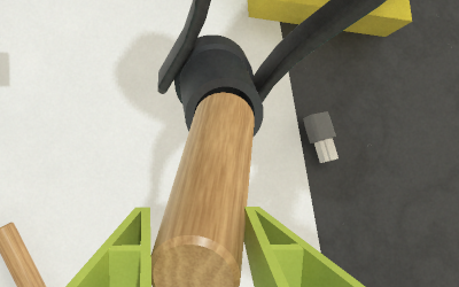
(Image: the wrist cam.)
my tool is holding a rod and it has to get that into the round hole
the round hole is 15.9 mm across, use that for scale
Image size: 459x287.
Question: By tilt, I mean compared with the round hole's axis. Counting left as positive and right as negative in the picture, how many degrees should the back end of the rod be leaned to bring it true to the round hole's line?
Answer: -10.7°

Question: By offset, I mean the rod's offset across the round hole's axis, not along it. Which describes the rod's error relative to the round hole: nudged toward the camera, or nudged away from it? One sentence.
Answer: It's nudged toward the camera.
